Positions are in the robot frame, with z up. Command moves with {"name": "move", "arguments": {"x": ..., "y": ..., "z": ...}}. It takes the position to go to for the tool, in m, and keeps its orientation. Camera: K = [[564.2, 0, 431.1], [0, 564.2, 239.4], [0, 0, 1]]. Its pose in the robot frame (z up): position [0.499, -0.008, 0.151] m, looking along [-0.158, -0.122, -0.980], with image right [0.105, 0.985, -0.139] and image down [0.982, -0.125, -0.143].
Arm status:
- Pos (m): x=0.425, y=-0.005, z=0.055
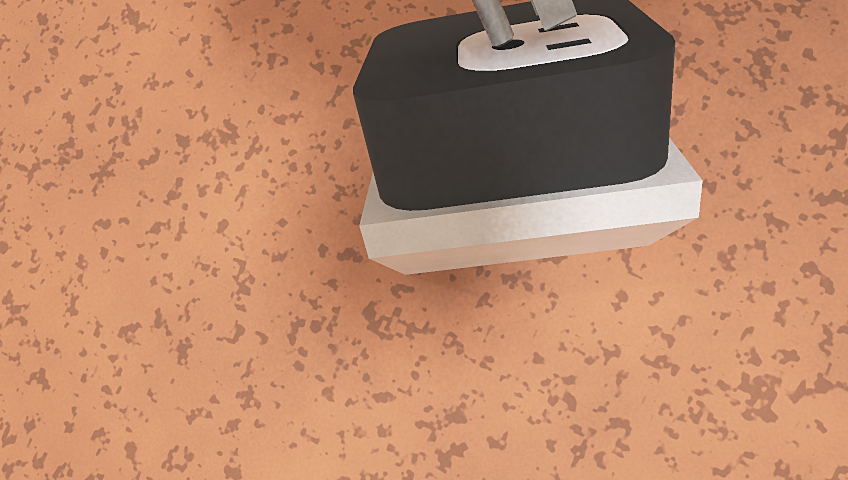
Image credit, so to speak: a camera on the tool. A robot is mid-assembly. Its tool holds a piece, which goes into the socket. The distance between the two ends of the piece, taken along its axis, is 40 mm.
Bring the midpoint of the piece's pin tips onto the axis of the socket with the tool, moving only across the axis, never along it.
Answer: {"name": "move", "arguments": {"x": 0.425, "y": -0.004, "z": 0.055}}
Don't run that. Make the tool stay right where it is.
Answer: {"name": "move", "arguments": {"x": 0.425, "y": -0.005, "z": 0.055}}
